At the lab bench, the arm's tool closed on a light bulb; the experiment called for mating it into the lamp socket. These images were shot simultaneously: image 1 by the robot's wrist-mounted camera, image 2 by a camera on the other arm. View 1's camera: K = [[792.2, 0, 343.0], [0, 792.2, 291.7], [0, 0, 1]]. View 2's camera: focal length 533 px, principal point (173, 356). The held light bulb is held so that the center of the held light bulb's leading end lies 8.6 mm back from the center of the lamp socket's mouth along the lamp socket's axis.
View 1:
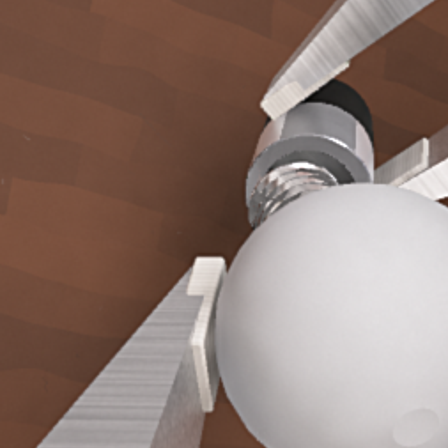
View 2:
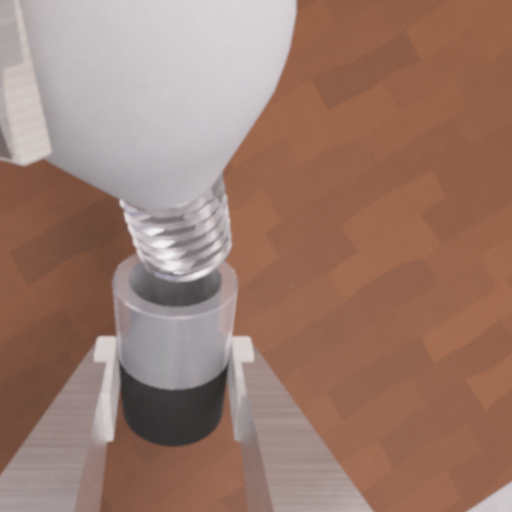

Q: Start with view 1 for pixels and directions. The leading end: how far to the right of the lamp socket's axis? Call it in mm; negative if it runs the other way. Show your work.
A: Leading end at (295, 205), lamp socket at (309, 196)
Gap along the axis ≈ 8.6 mm
Pushed straight in, it lands at (297, 192)
Its miss has a component of 12.2 px to the left
Scale that way ≈ 3.67 px/mm
Offset = 12.2 / 3.67 = 3.3 mm
Final answer: -3.3
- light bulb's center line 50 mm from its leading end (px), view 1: (349, 305)
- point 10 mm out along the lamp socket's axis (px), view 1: (306, 211)
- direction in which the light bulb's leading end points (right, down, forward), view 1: [-0.28, -0.51, 0.81]
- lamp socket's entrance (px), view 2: (175, 278)
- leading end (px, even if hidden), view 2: (185, 248)
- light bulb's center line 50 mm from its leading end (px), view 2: (141, 70)
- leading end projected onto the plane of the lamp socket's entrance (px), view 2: (185, 274)
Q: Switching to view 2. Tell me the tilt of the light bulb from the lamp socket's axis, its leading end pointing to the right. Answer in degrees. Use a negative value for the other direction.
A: 12
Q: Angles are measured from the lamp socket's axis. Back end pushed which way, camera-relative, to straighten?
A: Away from the camera.
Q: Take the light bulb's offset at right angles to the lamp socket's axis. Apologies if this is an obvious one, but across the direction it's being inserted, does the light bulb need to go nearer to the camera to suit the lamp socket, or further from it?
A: nearer
